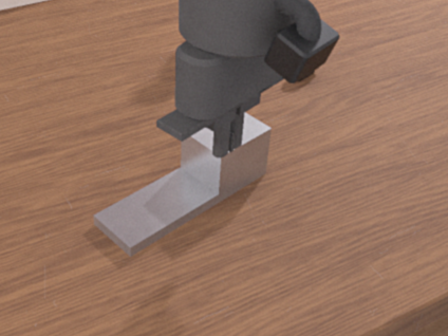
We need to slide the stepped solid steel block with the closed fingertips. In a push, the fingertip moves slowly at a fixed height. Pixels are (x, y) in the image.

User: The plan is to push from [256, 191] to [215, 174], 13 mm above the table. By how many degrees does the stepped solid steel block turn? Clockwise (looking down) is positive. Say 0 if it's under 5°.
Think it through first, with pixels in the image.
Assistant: In the image, it goes mostly left.
The center of mass is at [209, 165]. Projected to the push's height, it's at [209, 171].
The push's line passes through the center of mass.
Pushing left, through the center of mass, slides it with almost no turn.
Answer: 0
